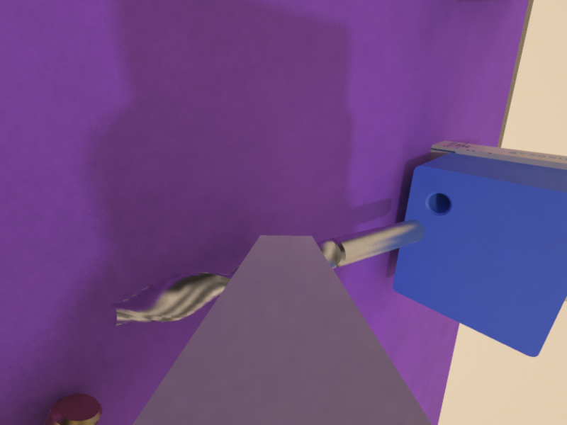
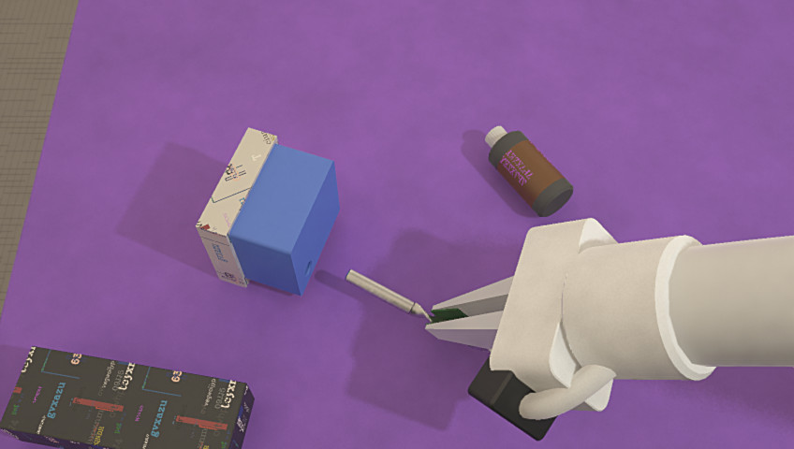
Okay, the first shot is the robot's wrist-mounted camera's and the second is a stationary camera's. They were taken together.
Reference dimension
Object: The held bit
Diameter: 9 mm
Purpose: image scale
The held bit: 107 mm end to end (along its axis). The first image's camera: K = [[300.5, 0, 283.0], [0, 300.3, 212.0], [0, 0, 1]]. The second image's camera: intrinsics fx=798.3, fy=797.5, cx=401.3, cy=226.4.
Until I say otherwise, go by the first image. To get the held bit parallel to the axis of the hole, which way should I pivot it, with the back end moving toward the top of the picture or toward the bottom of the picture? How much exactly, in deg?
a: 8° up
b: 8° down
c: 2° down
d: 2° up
b
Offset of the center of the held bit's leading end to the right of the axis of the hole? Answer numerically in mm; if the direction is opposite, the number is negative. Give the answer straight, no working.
1.1
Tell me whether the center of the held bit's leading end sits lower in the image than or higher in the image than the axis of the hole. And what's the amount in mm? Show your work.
Leading end at (414, 230), hole at (438, 203)
Gap along the axis ≈ 25.9 mm
Pushed straight in, it lands at (438, 212)
Its miss has a component of 8.4 px toward the bottom of the picture
Scale that way ≈ 2.08 px/mm
Offset = 8.4 / 2.08 = 4.0 mm
Answer: 4.0 mm lower
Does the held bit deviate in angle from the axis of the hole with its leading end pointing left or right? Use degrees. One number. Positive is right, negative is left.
7
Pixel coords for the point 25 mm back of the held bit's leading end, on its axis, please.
(377, 240)
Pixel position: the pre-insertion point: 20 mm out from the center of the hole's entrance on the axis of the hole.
(419, 216)
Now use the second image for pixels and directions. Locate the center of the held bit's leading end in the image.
(347, 274)
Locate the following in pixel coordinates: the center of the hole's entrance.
(308, 268)
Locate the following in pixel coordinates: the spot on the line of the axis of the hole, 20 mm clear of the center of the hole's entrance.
(336, 277)
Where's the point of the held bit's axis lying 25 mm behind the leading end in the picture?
(381, 292)
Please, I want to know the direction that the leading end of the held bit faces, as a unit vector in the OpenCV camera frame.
[-0.88, -0.46, 0.09]
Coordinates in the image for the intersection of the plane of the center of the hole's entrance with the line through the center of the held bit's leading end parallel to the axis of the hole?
(310, 262)
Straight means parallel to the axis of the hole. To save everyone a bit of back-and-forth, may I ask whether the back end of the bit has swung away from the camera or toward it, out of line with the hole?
Away
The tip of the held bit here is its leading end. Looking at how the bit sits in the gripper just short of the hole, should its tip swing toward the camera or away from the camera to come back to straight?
Its tip should swing 4° away from the camera.
